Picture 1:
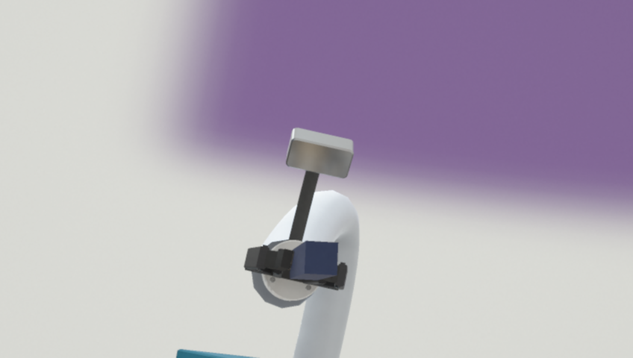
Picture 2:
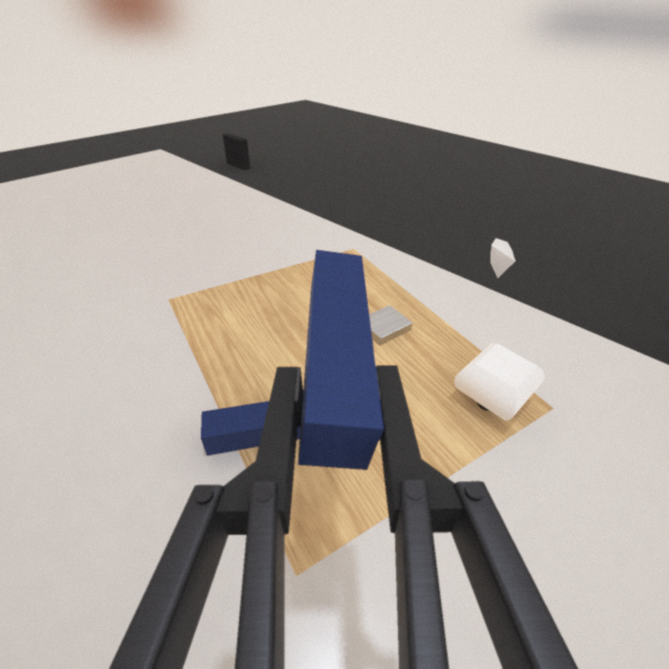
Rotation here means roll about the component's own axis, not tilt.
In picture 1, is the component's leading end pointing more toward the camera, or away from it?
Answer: Toward

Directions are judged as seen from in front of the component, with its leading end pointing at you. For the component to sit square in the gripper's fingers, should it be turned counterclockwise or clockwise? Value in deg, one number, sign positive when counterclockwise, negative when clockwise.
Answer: -9

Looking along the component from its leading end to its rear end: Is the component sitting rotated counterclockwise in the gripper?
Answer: Yes

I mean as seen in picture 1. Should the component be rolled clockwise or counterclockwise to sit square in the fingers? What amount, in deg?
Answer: 9° clockwise

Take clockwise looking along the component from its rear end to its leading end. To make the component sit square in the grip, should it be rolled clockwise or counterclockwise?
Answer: Counterclockwise
